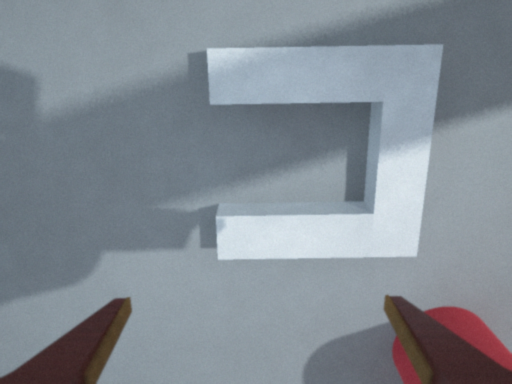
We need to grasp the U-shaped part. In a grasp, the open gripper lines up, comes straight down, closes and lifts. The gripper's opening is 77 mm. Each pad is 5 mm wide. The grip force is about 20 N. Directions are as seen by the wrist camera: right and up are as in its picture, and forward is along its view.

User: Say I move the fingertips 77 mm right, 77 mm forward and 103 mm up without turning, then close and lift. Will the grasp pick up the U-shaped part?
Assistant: No

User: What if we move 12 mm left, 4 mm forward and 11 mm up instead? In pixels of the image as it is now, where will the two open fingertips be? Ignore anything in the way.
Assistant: (96, 264) and (341, 262)
